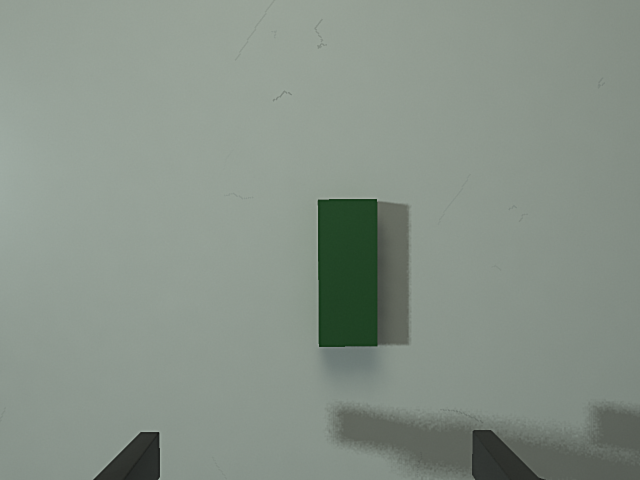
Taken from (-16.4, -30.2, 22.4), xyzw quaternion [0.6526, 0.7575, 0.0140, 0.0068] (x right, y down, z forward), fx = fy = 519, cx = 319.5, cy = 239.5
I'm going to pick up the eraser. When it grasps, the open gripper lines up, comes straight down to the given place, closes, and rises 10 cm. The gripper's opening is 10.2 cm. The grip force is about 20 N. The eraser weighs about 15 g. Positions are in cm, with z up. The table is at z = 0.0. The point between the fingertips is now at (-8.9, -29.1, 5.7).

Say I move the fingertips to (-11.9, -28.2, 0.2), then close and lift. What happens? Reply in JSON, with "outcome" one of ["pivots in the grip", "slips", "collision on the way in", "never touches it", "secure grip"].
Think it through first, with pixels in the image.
Open fingertips: (229, 334) and (466, 333)
Their height above the table: 0.2 cm
Way in: clear.
The fingers overlap it by 1.1 cm from their tips.
Width at the pads: 2.3 cm
Once gripped, the pads press on it head-on.
Weight: about 15 g
Center of mass: (346, 271), 2.7 cm horizontally from the middle of where it's gripped
The pads can hold that.
Answer: {"outcome": "secure grip"}
